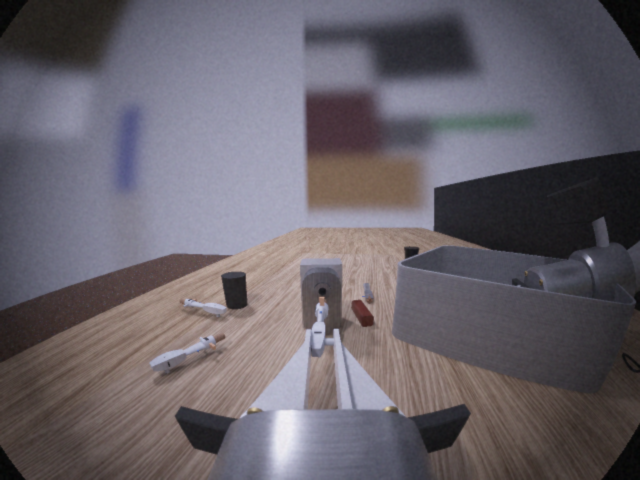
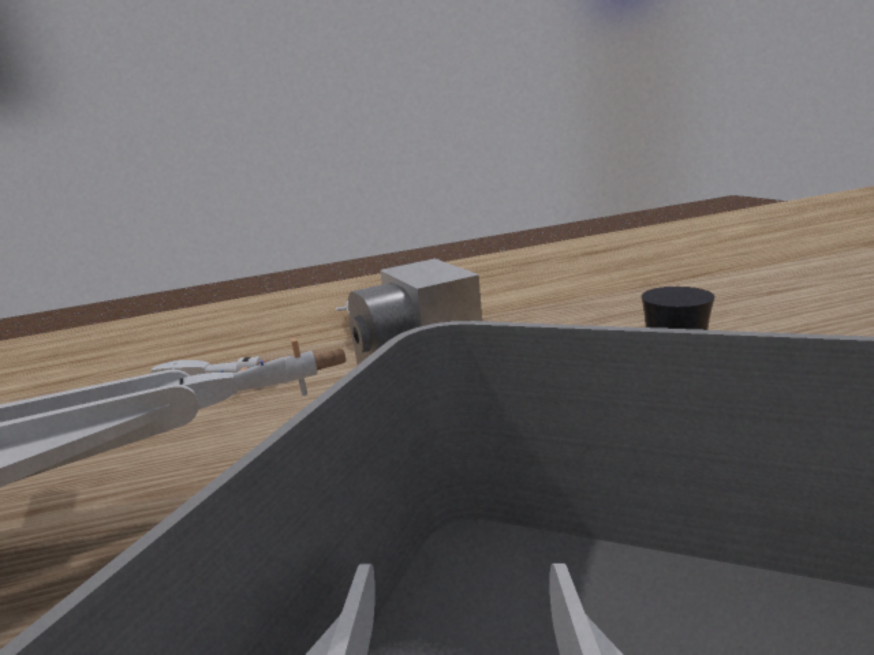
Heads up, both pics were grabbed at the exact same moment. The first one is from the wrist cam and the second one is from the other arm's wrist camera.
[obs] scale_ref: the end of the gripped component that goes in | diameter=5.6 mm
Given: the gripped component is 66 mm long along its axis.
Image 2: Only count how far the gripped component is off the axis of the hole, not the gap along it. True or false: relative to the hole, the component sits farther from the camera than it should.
True
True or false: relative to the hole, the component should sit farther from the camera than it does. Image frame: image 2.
False
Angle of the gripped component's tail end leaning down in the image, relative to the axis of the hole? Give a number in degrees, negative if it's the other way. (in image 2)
-1
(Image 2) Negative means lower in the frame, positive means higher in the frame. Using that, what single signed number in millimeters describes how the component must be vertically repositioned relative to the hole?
+6.0 mm
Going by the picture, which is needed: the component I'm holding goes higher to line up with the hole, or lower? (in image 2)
higher
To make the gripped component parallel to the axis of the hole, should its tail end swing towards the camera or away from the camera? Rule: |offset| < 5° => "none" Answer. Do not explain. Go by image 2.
none
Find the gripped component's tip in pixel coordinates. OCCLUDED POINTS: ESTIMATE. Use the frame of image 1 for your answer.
(323, 301)
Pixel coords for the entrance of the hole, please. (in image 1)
(322, 291)
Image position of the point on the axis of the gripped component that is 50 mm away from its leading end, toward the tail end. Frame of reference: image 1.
(318, 336)
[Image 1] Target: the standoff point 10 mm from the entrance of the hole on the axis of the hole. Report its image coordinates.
(322, 296)
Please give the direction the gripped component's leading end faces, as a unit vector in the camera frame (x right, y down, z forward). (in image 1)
[0.09, -0.16, 0.98]
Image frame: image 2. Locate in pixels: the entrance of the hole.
(355, 335)
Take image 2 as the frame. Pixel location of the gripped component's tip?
(344, 355)
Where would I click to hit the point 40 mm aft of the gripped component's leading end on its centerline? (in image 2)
(228, 384)
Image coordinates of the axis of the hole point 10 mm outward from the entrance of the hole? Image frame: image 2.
(329, 341)
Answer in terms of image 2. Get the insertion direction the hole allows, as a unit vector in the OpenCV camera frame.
[0.89, -0.23, 0.38]
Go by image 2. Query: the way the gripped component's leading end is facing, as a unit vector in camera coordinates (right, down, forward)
[0.92, -0.23, 0.33]
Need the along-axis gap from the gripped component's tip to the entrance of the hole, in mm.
5.5 mm
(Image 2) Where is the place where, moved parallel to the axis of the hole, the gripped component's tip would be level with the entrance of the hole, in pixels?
(358, 351)
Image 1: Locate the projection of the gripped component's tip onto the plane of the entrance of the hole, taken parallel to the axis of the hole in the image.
(323, 298)
